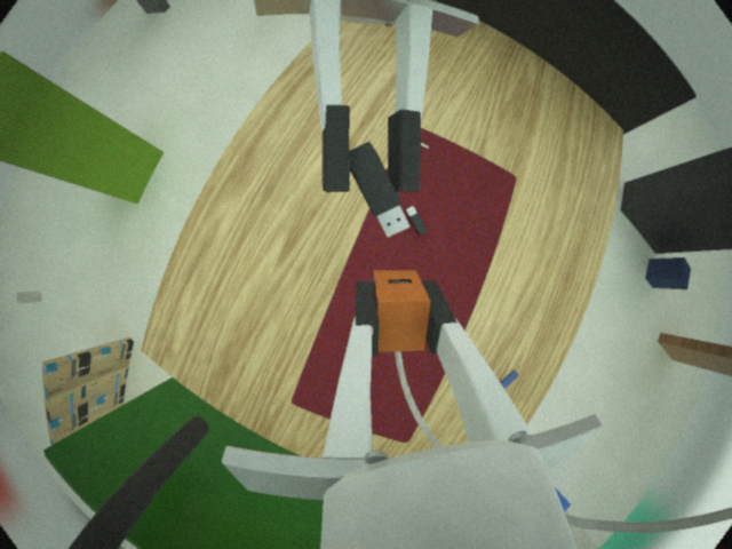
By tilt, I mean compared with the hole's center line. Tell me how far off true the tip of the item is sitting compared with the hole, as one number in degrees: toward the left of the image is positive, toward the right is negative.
-27°
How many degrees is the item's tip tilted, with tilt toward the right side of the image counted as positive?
27°
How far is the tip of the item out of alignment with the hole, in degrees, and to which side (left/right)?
27 degrees, right
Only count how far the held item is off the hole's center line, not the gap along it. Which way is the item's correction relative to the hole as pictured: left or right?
Right
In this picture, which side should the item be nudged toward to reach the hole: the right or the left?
It should be nudged toward the right.
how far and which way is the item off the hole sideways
2 mm left
